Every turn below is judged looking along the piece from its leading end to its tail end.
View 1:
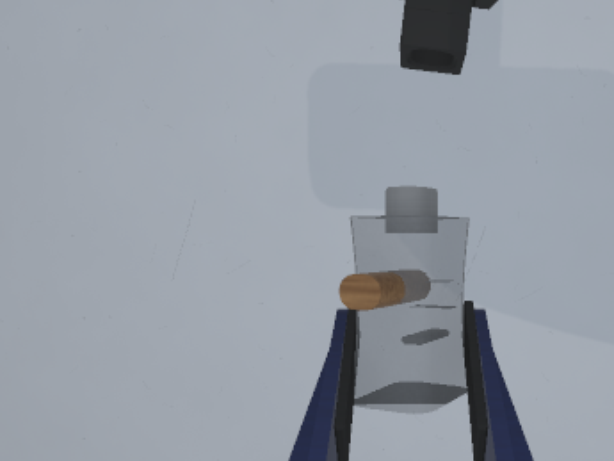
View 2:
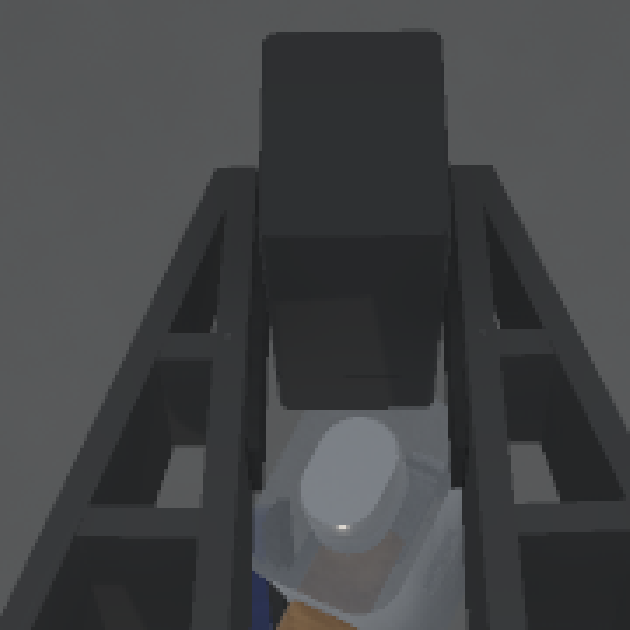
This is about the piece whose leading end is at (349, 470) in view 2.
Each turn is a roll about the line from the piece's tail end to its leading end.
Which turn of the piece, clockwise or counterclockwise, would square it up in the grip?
counterclockwise
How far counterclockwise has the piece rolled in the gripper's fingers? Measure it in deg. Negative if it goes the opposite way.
-27
